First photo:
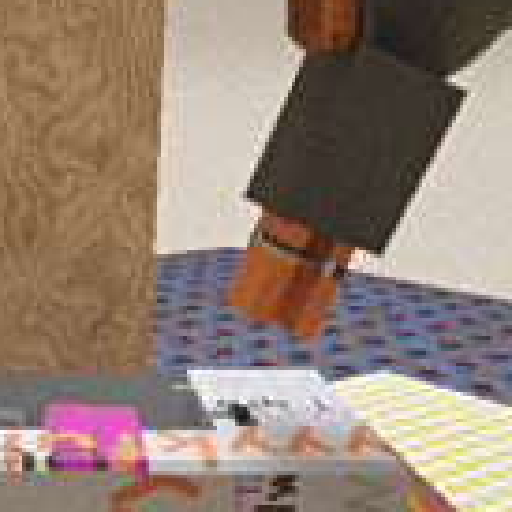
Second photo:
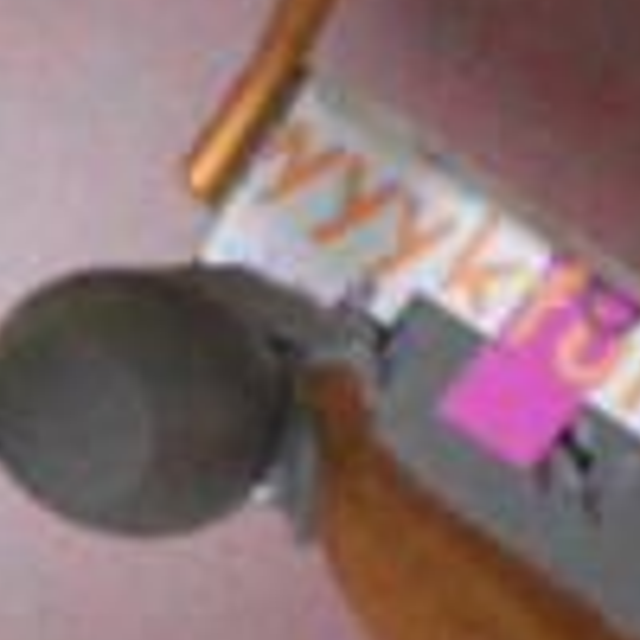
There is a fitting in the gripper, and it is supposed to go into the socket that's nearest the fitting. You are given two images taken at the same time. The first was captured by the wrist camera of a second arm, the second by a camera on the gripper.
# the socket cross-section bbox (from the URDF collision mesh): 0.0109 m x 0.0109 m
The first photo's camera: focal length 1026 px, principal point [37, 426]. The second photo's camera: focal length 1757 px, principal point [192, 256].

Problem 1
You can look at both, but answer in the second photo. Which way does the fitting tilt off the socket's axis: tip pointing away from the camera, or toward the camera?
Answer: Away
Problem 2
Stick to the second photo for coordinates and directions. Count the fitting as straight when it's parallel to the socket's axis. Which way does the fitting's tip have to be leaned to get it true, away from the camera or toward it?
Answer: Toward
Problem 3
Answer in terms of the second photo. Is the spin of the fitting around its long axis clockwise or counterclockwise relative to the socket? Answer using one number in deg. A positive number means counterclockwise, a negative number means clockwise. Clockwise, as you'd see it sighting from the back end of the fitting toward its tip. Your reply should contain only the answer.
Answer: 8.9
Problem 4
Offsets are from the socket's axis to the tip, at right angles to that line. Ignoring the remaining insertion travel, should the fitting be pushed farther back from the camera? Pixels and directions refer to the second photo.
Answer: Yes.
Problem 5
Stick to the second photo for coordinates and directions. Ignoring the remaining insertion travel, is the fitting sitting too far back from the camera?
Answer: No.
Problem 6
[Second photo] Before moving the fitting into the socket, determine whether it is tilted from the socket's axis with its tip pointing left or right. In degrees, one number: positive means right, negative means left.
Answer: 16.4
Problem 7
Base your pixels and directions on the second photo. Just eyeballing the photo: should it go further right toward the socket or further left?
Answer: It should go further right.
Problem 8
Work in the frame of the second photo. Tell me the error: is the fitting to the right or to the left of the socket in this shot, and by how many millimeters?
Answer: To the left, 6 millimeters
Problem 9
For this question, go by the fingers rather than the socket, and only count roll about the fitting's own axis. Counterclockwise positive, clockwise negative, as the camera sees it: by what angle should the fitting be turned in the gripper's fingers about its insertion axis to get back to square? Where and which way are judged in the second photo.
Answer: 24.6°
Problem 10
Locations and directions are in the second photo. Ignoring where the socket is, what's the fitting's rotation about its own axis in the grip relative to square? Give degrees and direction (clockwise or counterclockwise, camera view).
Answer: 24.6° clockwise
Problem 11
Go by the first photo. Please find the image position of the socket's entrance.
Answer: [217, 414]
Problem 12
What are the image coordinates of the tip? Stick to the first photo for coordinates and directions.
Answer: [265, 319]
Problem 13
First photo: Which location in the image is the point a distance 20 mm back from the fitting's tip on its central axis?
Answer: [328, 187]
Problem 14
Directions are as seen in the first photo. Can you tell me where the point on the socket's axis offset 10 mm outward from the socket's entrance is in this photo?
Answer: [221, 348]
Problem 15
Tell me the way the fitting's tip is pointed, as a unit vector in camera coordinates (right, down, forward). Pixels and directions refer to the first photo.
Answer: [-0.37, 0.88, 0.31]
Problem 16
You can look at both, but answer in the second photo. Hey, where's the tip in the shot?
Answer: [317, 350]
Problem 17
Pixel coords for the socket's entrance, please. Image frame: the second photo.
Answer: [369, 333]
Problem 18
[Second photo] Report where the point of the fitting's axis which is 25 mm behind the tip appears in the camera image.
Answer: [240, 371]
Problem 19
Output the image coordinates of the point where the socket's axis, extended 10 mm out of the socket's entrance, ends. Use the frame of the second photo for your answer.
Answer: [371, 359]
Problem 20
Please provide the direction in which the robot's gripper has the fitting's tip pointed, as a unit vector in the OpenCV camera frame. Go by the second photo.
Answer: [0.36, -0.03, 0.93]
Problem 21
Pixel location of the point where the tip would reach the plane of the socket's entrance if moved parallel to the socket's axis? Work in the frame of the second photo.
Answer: [317, 313]
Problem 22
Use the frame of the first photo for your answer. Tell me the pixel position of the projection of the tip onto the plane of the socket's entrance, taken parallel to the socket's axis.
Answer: [258, 411]
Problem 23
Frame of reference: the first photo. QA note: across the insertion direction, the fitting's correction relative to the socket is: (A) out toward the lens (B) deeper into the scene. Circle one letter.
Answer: A
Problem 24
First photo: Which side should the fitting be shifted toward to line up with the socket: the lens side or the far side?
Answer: the lens side
